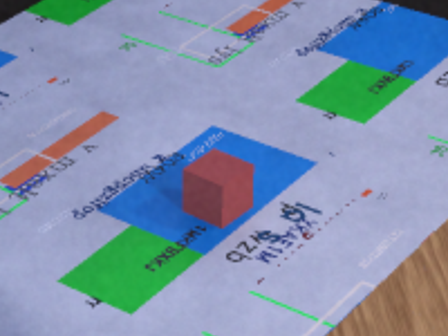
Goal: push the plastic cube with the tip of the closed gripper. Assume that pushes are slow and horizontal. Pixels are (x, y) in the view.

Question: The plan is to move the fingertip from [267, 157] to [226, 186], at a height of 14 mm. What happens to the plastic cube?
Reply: It slides, and turns clockwise by about 25° (seen from above).
